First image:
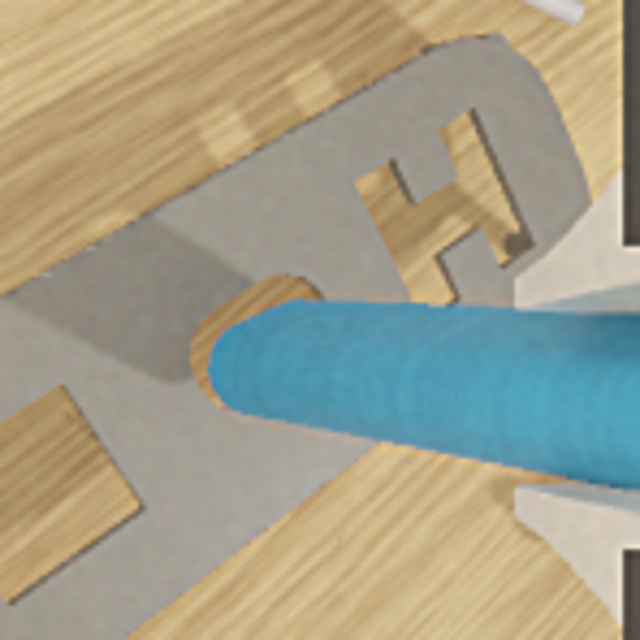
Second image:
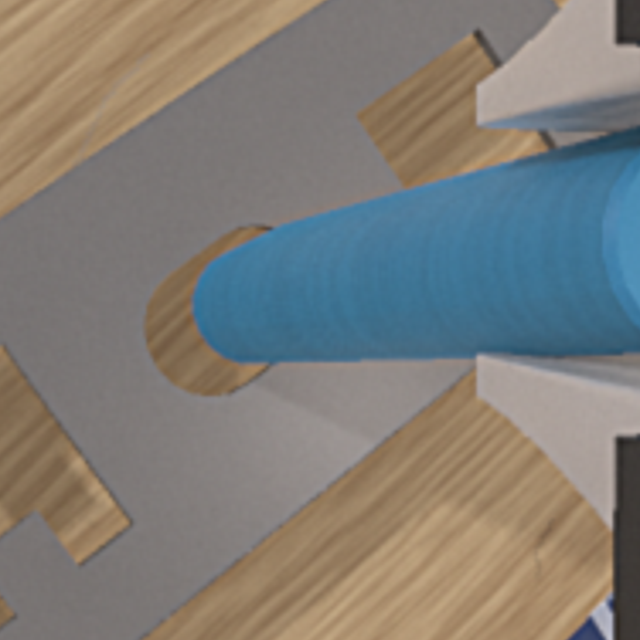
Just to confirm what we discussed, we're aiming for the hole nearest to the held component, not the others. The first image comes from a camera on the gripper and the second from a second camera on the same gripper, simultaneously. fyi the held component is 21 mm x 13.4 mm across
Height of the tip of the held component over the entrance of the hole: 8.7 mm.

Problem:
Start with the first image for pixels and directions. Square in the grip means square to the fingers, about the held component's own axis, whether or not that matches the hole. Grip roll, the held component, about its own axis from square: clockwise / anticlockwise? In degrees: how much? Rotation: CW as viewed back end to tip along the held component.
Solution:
Anticlockwise, 25 deg
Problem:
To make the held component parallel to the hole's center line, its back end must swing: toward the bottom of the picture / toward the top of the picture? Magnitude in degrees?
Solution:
Down, 2 deg
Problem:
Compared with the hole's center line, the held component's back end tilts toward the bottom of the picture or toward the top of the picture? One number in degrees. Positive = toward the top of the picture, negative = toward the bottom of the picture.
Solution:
+2
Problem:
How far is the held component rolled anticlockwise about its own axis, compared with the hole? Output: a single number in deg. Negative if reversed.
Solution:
-9
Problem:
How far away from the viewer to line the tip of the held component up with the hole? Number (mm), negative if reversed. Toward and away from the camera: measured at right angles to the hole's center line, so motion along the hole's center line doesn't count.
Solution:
+2
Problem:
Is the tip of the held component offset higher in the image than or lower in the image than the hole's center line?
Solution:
Lower
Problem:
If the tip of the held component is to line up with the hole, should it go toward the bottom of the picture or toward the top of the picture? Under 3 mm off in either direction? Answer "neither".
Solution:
neither
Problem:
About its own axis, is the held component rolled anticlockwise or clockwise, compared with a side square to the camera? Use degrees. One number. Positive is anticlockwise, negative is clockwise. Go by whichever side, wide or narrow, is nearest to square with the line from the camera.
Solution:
+30
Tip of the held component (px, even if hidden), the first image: (274, 356)
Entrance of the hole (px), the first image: (263, 341)
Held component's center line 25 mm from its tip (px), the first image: (364, 366)
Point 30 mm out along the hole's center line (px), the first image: (365, 360)
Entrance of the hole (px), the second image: (234, 310)
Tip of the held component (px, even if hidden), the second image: (275, 291)
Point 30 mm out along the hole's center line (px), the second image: (318, 288)
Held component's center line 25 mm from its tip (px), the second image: (350, 279)
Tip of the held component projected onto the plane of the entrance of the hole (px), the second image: (253, 297)
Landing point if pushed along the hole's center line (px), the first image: (248, 351)
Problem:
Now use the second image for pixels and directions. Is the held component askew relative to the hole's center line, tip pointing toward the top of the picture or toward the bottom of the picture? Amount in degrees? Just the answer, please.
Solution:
Up, 2 deg
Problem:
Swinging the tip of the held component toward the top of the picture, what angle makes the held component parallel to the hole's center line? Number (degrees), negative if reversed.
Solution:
-2
